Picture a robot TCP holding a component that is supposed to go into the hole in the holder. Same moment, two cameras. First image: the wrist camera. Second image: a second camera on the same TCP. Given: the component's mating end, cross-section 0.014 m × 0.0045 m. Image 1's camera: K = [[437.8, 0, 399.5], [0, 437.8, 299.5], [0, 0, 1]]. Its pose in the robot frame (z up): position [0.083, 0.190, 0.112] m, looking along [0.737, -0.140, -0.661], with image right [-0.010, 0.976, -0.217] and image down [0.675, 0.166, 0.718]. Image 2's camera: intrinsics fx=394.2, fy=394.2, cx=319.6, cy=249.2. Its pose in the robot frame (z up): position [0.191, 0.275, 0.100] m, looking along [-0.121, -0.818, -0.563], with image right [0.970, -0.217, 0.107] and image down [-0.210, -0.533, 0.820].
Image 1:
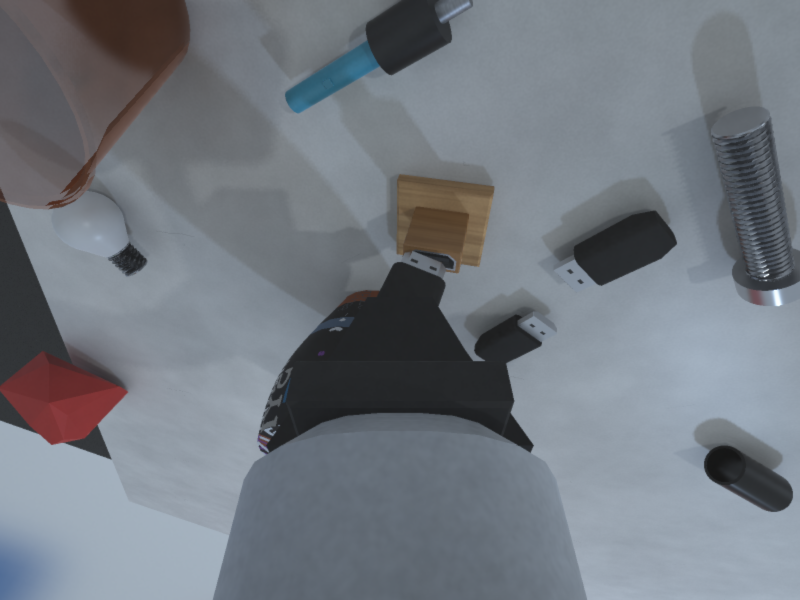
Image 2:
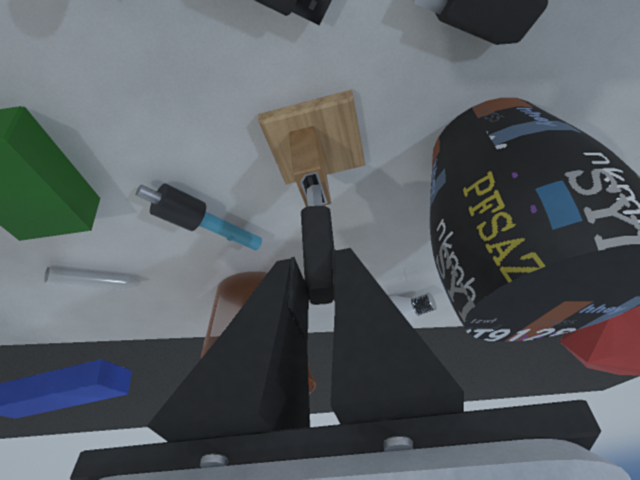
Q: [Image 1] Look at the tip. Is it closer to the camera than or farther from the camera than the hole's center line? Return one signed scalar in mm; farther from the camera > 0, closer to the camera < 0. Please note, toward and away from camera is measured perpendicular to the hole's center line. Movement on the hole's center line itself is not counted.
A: -0.2
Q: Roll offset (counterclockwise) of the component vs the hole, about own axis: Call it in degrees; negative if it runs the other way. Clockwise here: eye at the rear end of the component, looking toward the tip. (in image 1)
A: -12
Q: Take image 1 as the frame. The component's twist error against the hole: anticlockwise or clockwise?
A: The twist error is clockwise.
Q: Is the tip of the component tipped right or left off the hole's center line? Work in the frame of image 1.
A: right
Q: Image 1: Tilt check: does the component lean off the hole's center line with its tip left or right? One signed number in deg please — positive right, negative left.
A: 5
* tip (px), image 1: (425,261)
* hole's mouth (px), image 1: (431,259)
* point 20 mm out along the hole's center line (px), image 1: (419,305)
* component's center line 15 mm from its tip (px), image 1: (412,292)
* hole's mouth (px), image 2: (313,190)
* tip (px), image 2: (313,197)
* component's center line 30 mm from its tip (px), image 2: (320,278)
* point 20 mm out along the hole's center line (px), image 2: (319,238)
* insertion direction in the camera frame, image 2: [-0.11, -0.82, 0.56]
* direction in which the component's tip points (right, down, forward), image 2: [-0.07, -0.87, 0.48]
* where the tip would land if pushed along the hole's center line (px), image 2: (313,193)
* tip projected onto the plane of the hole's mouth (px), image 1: (426,257)
